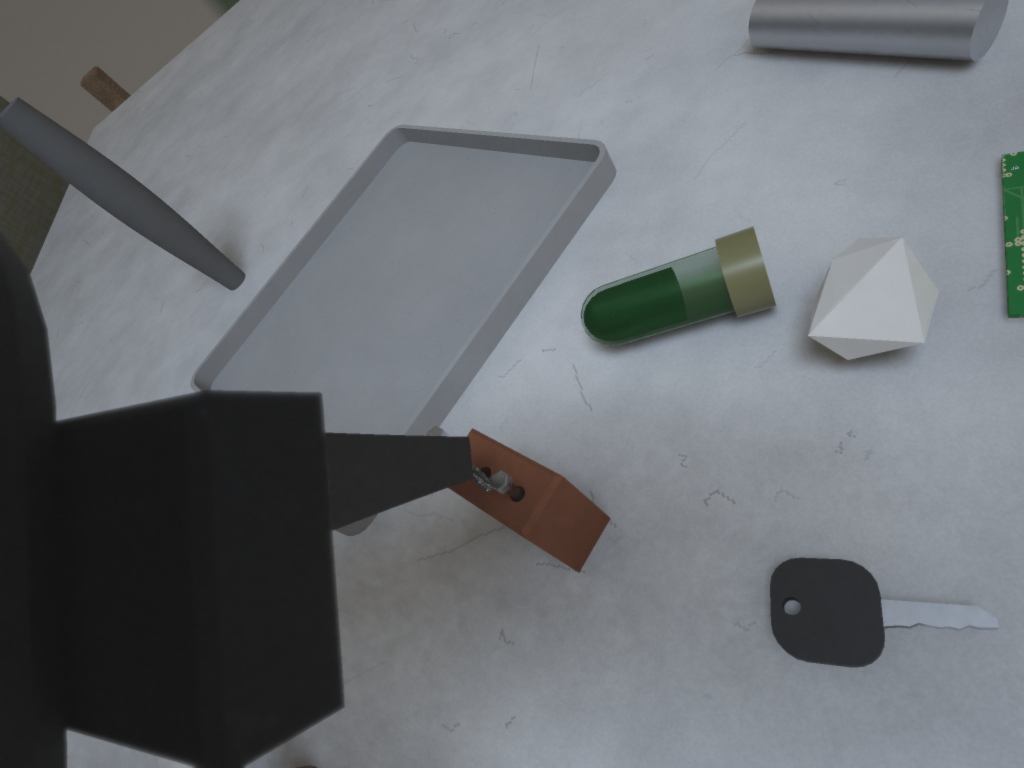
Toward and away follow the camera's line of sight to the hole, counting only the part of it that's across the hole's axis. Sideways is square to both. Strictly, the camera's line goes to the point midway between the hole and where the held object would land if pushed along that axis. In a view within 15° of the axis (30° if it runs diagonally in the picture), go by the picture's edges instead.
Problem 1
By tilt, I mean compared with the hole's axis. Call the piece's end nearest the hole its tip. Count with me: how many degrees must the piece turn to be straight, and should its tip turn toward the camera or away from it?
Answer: 3 degrees, away from the camera.

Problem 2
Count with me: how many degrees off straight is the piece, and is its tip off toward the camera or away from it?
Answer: 3 degrees, toward the camera.

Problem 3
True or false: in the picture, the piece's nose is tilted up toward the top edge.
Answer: False

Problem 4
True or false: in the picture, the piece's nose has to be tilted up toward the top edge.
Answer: True

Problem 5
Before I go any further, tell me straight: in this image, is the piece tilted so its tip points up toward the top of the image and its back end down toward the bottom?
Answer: No

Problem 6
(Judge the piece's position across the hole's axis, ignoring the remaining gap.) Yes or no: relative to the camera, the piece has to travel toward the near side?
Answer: No

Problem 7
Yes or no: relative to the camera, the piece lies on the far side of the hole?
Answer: No

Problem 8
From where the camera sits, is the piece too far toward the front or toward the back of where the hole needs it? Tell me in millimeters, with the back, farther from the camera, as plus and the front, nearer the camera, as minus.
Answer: -6.5 mm

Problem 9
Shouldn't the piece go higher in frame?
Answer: Yes
